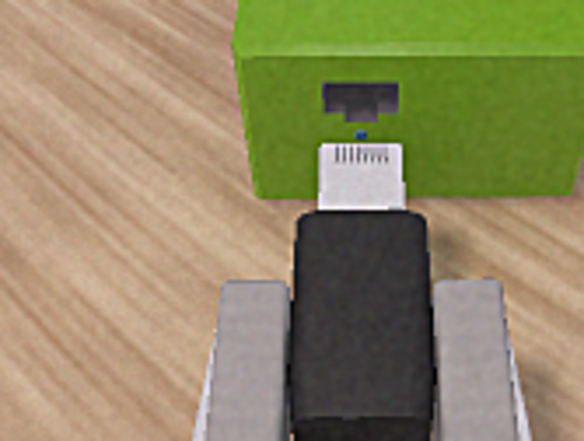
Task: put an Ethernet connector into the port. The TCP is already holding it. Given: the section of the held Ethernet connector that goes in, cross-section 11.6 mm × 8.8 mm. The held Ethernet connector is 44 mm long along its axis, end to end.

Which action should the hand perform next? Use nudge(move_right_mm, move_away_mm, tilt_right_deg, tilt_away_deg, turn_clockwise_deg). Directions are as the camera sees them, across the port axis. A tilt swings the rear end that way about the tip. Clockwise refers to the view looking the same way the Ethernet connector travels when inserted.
nudge(0.0, 0.0, 0, 0, 0)
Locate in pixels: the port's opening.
(360, 98)
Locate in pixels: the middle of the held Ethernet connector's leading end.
(361, 157)
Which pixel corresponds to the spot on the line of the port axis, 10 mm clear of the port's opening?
(360, 144)
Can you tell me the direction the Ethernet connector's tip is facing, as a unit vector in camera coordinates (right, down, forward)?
[0.02, -0.72, 0.70]
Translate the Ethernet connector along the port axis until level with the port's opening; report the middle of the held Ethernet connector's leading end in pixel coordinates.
(360, 98)
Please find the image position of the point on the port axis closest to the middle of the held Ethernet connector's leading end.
(360, 157)
